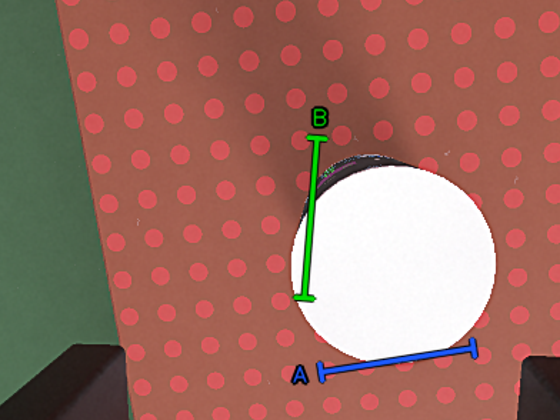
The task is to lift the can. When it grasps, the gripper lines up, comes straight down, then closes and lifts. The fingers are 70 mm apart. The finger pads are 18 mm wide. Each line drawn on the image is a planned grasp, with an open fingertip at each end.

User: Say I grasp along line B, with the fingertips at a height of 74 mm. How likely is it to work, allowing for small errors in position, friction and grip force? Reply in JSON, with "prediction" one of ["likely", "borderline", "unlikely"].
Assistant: {"prediction": "unlikely"}
